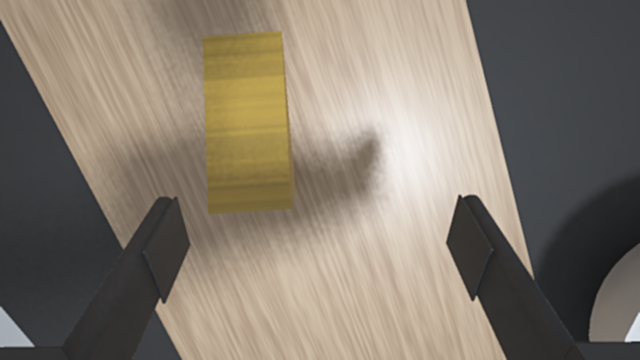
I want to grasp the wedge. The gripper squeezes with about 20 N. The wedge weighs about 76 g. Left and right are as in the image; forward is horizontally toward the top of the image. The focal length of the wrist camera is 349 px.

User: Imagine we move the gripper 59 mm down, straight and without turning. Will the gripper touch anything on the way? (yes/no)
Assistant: yes
